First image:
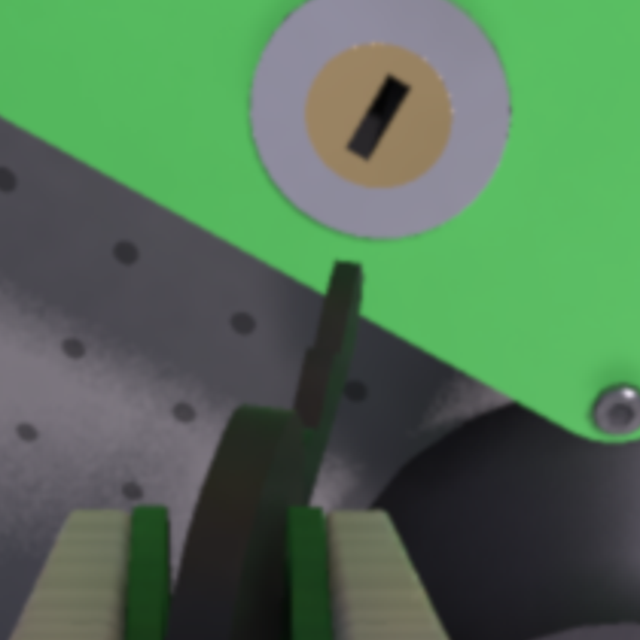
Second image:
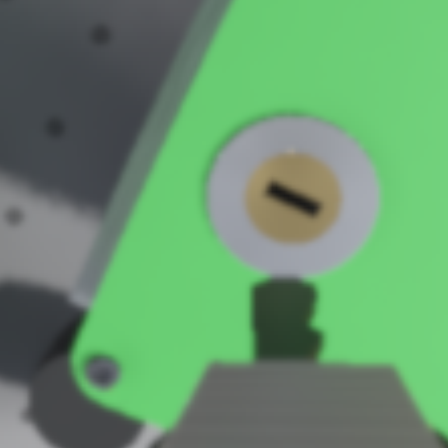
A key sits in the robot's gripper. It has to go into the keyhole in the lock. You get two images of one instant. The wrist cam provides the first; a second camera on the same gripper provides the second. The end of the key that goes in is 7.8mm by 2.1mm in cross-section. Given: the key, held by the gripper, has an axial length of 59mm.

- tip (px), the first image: [350, 288]
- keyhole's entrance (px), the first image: [377, 118]
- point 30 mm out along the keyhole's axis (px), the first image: [323, 284]
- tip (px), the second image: [283, 283]
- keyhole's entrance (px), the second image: [293, 199]
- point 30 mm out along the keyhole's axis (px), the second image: [292, 272]
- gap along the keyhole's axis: 28.4 mm
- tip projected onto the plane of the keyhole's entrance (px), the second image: [285, 212]
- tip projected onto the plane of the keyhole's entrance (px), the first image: [397, 131]
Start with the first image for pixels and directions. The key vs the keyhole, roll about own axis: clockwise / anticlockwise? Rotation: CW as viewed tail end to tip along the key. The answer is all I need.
anticlockwise
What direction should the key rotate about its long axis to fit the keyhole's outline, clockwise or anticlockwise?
clockwise
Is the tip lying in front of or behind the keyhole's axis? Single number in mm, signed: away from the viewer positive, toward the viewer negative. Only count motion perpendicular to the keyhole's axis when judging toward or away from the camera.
0.6
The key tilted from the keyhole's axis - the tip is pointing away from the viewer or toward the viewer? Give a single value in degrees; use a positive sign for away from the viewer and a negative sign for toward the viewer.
3
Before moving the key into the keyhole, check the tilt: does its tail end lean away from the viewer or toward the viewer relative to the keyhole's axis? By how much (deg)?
3° toward
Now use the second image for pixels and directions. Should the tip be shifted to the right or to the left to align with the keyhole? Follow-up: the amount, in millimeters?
1.0 mm right
